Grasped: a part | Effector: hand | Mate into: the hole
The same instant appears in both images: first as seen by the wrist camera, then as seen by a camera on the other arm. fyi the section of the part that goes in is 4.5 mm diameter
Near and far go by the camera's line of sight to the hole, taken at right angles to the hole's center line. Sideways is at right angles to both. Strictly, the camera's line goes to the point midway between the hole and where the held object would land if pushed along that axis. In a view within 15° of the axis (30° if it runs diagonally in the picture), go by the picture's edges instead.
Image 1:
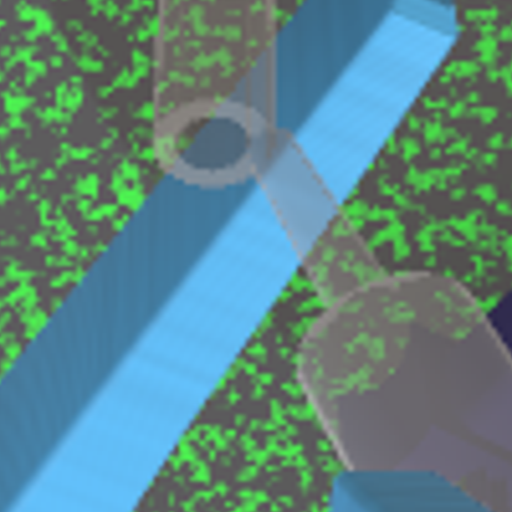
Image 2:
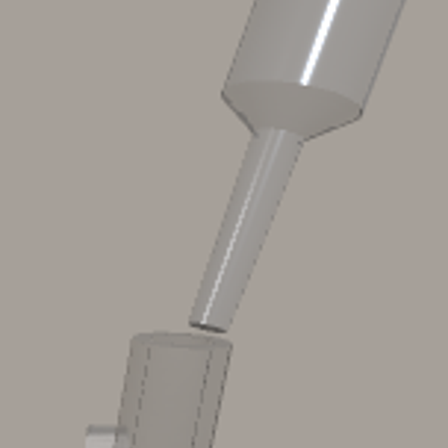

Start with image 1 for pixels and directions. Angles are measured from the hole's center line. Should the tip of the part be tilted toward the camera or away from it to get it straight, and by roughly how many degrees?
Toward the camera, 2°
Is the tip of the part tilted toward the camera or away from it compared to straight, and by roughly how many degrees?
Away from the camera, 2°
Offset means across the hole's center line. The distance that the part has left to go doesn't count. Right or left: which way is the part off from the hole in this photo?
It's off to the right.
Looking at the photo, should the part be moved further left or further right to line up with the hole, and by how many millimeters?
Further left, 4.0 mm
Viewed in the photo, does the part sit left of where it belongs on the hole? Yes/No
No
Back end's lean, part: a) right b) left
a
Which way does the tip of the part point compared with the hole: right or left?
Left
